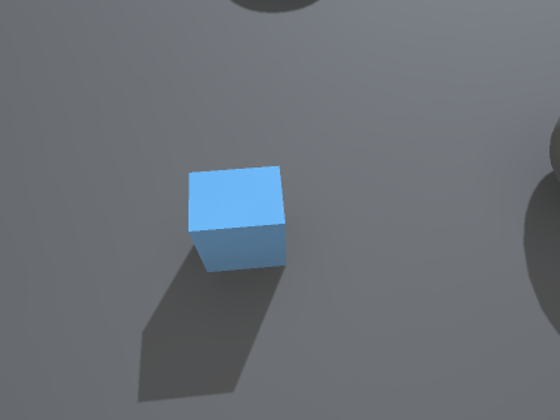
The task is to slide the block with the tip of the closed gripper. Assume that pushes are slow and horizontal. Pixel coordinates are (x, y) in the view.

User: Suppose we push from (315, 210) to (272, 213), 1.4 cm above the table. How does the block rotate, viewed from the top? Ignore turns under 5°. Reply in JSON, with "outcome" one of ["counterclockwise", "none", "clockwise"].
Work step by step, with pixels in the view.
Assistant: In the view, it goes mostly left.
The center of mass is at (241, 222). Projected to the push's height, it's at (243, 230).
The push's line passes above the center of mass.
Pushing left, above the center of mass, turns it counterclockwise.
Answer: {"outcome": "counterclockwise"}
